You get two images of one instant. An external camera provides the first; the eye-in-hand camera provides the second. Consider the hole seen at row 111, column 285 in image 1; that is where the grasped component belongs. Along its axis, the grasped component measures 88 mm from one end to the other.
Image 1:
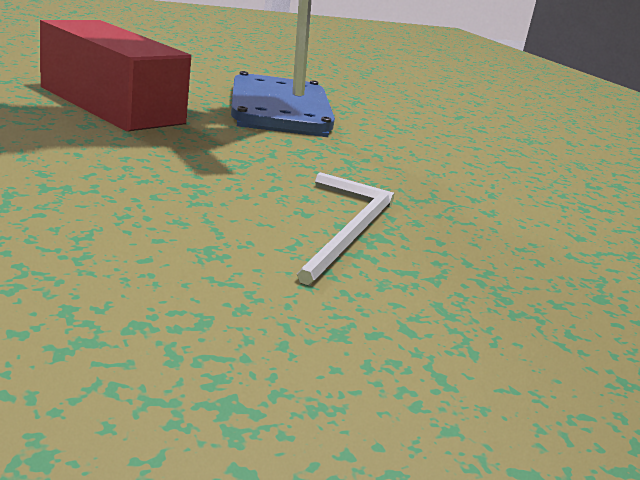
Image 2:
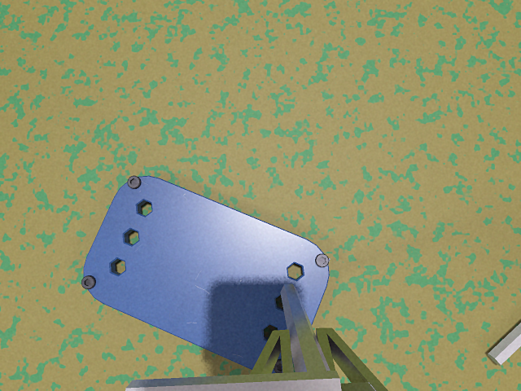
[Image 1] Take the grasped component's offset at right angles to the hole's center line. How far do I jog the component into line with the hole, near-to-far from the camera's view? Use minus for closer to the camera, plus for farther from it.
-0.7 mm
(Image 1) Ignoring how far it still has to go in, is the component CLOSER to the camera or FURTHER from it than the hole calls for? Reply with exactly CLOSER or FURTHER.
FURTHER
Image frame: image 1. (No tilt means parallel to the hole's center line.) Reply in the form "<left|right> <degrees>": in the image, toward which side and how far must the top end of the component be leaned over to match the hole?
right 4
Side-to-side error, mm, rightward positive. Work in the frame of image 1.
5.3 mm
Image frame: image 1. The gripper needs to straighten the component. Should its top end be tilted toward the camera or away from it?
away
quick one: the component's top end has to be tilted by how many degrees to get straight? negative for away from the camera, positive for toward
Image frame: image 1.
-3°
